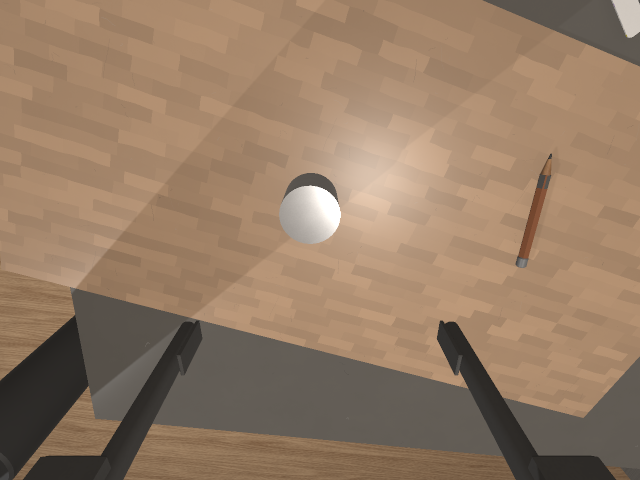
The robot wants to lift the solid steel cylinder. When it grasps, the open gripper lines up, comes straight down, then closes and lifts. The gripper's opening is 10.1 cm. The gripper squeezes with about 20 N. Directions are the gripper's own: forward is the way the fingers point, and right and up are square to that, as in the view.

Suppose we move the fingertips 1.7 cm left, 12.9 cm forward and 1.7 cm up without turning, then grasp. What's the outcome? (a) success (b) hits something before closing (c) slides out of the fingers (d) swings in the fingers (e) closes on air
a

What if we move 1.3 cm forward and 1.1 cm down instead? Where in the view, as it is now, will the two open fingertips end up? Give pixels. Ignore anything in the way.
[213, 331] and [425, 331]

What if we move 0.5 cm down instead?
[202, 338] and [436, 338]

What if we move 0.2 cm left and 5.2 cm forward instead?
[228, 271] and [404, 271]

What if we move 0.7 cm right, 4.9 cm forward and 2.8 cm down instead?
[247, 315] and [416, 315]
